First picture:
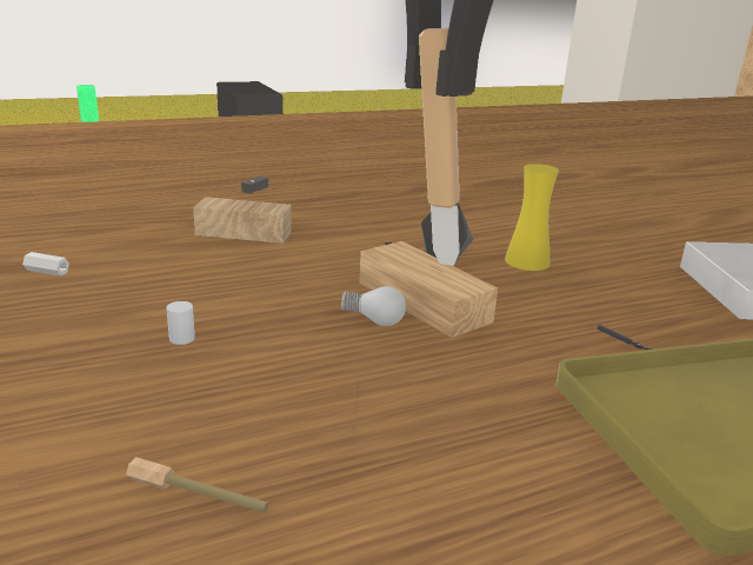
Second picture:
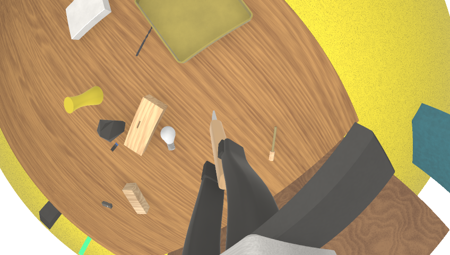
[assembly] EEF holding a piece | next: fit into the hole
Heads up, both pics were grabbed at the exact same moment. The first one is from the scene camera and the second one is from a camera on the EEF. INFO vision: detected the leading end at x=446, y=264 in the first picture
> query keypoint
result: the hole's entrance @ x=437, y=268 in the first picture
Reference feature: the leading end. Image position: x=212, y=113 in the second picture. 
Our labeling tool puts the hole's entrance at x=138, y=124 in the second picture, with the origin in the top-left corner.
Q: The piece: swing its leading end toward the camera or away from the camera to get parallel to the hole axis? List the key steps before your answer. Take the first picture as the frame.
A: If it were straight, the piece would be seen about 67° from end-on
It's seen about 62° from end-on
Its rear end leans 67 - 62 = 5° toward the camera, so its leading end points away from the camera
Answer: Toward
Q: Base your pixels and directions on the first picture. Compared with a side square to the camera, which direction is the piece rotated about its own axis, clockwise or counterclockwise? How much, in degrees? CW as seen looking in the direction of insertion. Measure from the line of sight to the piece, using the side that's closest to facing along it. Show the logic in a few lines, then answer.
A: Across its leading end, its midline runs from x=439, y=263 to x=453, y=265
Square to the camera, that would run from x=439, y=264 to x=454, y=263
So it's rolled about 24° clockwise
Answer: Clockwise, 24°
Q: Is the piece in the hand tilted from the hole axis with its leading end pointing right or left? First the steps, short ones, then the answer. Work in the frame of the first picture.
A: Leading end at x=446, y=264
50 mm back along its center line: x=442, y=174
If it were straight, that would be at x=455, y=171
The difference has a component of 12.8 px left
At about 2.04 px/mm, that's 12.8 / 2.04 = 6.3 mm
Its rear end leans asin(6.3 / 50) = 7° that way, so its leading end points right
Answer: Right
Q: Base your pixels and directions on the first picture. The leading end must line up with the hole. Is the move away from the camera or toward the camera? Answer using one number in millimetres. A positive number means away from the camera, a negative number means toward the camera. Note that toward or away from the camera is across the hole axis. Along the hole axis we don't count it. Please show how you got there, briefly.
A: The first picture: leading end at x=446, y=264, hole at x=437, y=268
The second picture: leading end at x=212, y=113, hole at x=138, y=124
Let g be the gap along the axis, d the offset away from the first picture's camera, and s the offset to the right in the first picture
s ≈ 5.7 mm
In the first picture it looks 2.4 mm out along the axis: 0.92 g + 0.39 d = 2.4
In the second picture it looks -78.0 mm out along the axis: 0.55 g + 0.79 d - 0.29 s = -78.0
Solving: g = 61.8 mm, d = -139.7 mm
Answer: 139.7
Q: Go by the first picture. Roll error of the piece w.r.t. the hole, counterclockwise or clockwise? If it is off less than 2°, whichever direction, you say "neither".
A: Counterclockwise
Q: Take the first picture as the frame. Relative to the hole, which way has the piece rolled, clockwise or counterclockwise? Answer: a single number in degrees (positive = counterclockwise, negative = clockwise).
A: 24
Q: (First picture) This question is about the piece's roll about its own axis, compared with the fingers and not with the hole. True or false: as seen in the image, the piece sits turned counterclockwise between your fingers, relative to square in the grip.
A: True
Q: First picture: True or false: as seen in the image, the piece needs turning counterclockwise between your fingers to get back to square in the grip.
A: False
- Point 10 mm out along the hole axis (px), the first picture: x=438, y=255
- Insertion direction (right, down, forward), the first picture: [-0.05, 0.91, 0.41]
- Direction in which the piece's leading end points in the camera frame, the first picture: [0.09, 0.87, 0.48]
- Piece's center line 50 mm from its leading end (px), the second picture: x=217, y=132
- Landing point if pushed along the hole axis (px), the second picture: x=214, y=103
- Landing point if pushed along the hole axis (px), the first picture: x=436, y=365
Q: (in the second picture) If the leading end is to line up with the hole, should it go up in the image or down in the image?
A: Down
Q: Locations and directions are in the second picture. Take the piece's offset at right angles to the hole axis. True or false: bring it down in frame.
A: True
